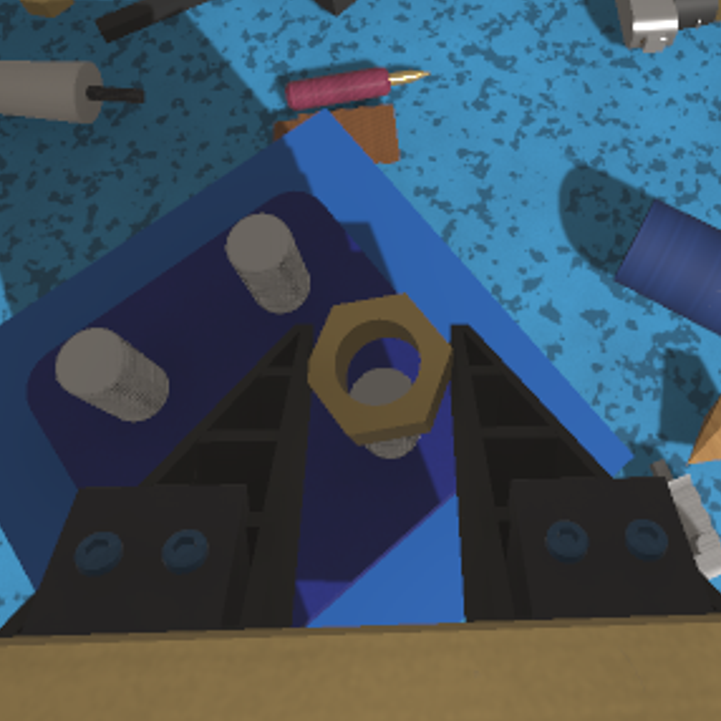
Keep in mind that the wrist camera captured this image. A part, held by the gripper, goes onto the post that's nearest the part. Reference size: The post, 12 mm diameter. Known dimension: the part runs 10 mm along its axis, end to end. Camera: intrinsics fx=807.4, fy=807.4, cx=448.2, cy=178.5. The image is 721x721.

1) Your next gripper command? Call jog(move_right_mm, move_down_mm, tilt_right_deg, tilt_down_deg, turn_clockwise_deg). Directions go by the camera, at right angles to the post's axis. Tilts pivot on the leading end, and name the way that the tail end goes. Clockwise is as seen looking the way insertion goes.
jog(-0.9, 2.3, 4, 0, 0)
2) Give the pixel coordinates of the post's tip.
(383, 401)
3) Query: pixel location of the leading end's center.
(386, 376)
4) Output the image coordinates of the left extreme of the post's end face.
(348, 401)
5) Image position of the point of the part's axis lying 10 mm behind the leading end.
(377, 361)
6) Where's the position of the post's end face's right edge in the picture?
(417, 402)
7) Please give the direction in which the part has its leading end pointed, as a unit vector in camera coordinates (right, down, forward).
[0.06, 0.44, 0.90]
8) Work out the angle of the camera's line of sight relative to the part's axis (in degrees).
14°
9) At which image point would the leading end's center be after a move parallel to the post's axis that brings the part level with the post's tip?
(389, 388)
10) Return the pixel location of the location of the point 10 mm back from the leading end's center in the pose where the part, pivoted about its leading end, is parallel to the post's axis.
(382, 361)
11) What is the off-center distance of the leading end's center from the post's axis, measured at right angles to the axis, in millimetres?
2.5 mm
